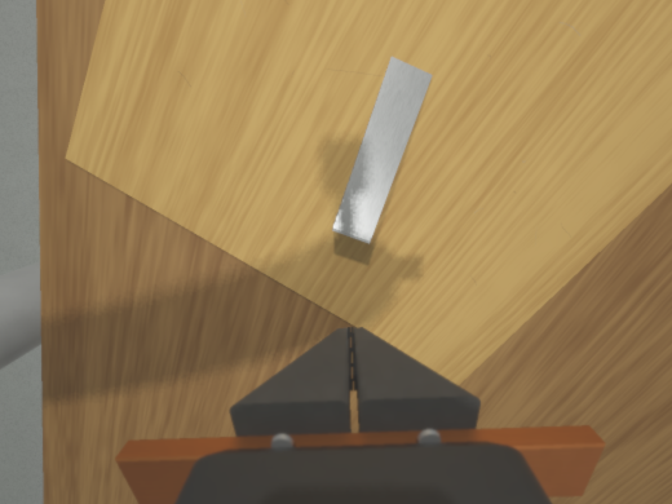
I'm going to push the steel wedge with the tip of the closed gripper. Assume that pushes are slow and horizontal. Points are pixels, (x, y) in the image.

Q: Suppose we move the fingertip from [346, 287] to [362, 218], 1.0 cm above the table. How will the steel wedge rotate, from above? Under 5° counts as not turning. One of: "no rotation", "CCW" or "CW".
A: no rotation
